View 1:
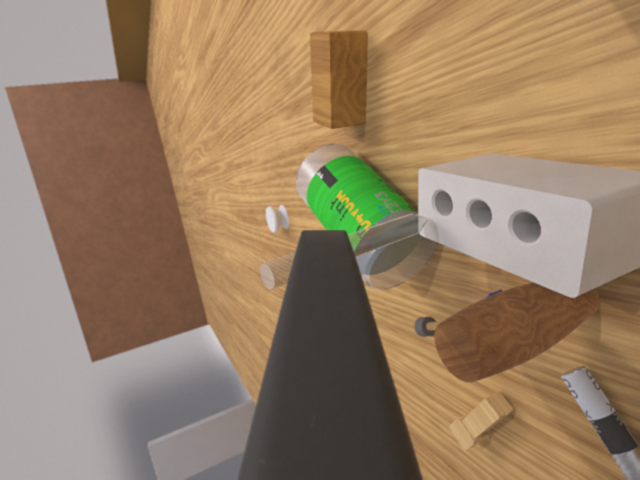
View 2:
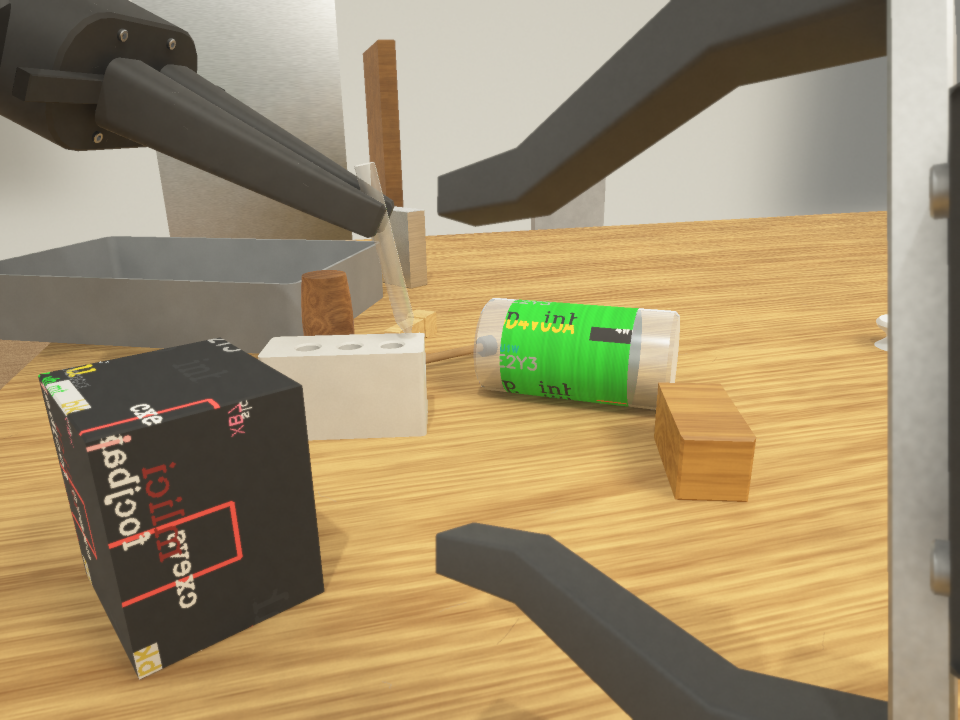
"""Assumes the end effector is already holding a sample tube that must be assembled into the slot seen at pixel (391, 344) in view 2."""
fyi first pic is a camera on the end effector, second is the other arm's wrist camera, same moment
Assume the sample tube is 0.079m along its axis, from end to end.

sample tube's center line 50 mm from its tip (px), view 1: (337, 251)
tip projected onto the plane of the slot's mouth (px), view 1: (429, 218)
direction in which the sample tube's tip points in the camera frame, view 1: [0.79, -0.26, 0.55]
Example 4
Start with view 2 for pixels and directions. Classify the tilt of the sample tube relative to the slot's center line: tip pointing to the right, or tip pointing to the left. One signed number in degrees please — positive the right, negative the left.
+11
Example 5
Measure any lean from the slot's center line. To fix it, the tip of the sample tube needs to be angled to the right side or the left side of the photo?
It needs to be angled to the left side.
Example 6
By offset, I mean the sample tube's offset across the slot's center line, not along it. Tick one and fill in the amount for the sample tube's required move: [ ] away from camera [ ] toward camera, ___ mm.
Toward camera, 7.7 mm
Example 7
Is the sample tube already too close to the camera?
No
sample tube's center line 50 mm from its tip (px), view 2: (381, 231)
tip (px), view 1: (425, 219)
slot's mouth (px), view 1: (441, 204)
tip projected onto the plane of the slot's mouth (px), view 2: (408, 338)
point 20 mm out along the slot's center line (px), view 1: (402, 214)
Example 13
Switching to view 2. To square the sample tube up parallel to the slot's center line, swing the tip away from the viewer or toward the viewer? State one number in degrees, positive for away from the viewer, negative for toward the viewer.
-1
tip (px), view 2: (408, 334)
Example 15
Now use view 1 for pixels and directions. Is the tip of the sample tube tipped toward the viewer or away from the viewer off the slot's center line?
away
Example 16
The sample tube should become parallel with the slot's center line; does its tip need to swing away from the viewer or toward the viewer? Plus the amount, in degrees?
toward, 11 deg
